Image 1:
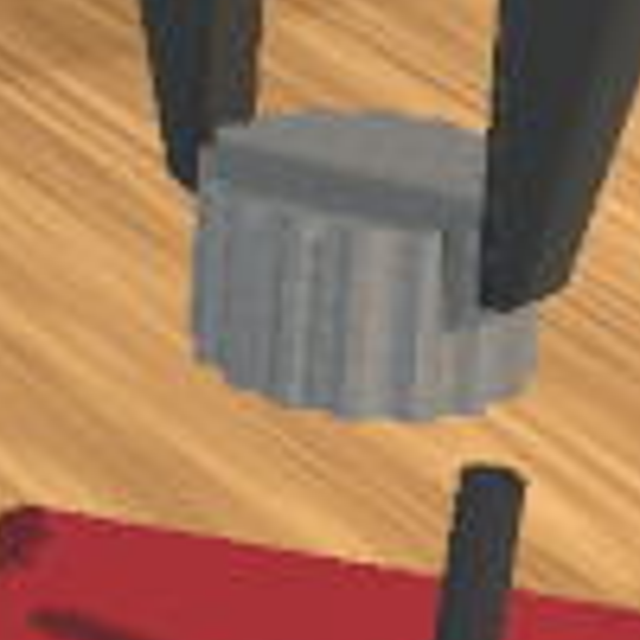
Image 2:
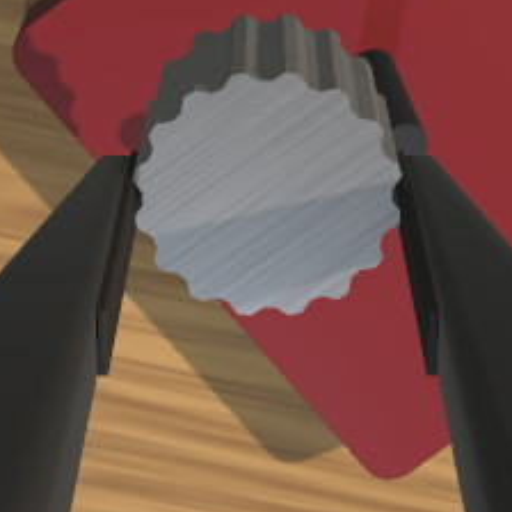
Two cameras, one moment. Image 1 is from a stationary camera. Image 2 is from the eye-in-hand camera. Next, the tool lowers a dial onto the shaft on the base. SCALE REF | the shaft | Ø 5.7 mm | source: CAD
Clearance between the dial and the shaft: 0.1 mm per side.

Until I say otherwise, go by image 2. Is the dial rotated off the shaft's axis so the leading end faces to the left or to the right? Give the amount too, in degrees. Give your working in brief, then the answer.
Leading end at (267, 126)
10 mm back along its center line: (267, 165)
If it were straight, that would be at (272, 161)
The difference has a component of 5.9 px to the left
At about 8.52 px/mm, that's 5.9 / 8.52 = 0.7 mm
Its tail end leans asin(0.7 / 10) = 4° that way, so its leading end points to the right
=> right, 4°
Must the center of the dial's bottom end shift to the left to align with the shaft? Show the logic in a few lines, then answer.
Leading end at (267, 126), shaft at (406, 144)
Gap along the axis ≈ 3.1 mm
Pushed straight on, it lands at (266, 116)
Its miss has a component of 127.8 px to the left
Scale that way ≈ 7.78 px/mm
Offset = 127.8 / 7.78 = 16.4 mm
=> no
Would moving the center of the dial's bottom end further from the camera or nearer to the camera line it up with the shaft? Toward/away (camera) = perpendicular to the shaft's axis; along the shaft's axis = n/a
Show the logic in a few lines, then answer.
Image 2: leading end at (267, 126), shaft at (406, 144)
Image 1: leading end at (361, 352), shaft at (493, 477)
Let g be the gap along the axis, d the offset away from image 2's camera, and s the offset to the right in image 2
s ≈ -16.4 mm
In image 2 it looks -8.2 mm out along the axis: 0.45 g + 0.89 d + 0.1 s = -8.2
In image 1 it looks 8.4 mm out along the axis: 0.91 g - 0.39 d - 0.13 s = 8.4
Solving: g = 3.1 mm, d = -8.9 mm
=> further
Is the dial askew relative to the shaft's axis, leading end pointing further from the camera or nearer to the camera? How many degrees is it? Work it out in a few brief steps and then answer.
Leading end at (267, 126)
10 mm back along its center line: (267, 165)
If it were straight, that would be at (272, 161)
The difference has a component of 2.1 px further from the camera
At about 7.93 px/mm, that's 2.1 / 7.93 = 0.3 mm
Its tail end leans asin(0.3 / 10) = 2° that way, so its leading end points nearer to the camera
=> nearer, 2°
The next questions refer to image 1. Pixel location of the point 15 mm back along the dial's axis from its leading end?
(371, 193)
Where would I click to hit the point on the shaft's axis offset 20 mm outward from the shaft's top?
(527, 260)
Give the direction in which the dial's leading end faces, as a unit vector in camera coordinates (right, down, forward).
[-0.02, 0.97, 0.23]
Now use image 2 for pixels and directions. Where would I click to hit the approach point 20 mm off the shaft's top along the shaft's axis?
(436, 220)
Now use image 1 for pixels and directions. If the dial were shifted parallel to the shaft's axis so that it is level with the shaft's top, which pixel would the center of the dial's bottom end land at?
(356, 384)
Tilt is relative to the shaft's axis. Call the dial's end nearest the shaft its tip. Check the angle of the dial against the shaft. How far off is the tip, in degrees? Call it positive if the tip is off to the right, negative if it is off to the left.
+4°
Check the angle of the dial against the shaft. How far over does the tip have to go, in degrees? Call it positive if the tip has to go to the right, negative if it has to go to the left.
-4°
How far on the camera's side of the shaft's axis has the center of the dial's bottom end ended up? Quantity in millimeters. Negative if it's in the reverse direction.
-13.8
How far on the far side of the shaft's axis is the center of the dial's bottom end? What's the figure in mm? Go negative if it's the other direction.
13.8
